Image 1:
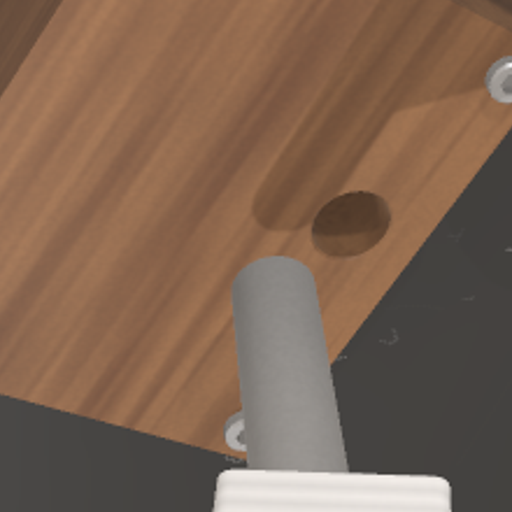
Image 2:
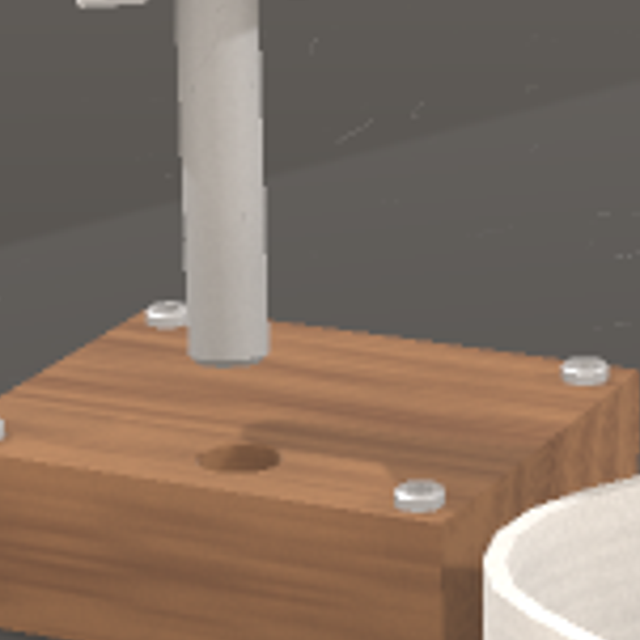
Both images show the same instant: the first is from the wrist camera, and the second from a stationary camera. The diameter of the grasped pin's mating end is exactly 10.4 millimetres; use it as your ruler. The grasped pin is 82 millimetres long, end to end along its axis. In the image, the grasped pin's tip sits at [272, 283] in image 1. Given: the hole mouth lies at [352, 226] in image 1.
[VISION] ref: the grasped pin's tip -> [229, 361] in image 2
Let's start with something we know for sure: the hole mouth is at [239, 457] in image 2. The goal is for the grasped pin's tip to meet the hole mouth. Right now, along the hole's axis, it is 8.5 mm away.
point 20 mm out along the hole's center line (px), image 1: [397, 329]
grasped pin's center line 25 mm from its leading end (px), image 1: [293, 435]
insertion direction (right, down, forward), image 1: [-0.30, -0.47, 0.83]
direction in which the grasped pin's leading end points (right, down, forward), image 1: [-0.17, -0.46, 0.87]
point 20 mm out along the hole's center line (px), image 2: [233, 306]
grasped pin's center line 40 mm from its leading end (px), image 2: [218, 47]
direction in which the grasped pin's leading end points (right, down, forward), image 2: [0.03, 0.95, 0.31]
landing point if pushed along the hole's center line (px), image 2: [231, 424]
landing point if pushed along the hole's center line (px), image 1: [257, 241]

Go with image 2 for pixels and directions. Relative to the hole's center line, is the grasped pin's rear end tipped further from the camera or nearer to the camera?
further

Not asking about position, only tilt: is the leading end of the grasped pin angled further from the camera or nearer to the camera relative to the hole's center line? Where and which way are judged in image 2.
nearer

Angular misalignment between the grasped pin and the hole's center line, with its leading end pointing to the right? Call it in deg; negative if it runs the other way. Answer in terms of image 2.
0

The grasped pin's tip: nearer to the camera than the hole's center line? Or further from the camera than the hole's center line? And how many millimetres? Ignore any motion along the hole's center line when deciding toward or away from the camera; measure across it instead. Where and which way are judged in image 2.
further, 13 mm

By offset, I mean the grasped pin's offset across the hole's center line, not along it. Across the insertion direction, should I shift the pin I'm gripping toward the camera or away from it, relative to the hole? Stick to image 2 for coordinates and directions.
I should shift it toward the camera.
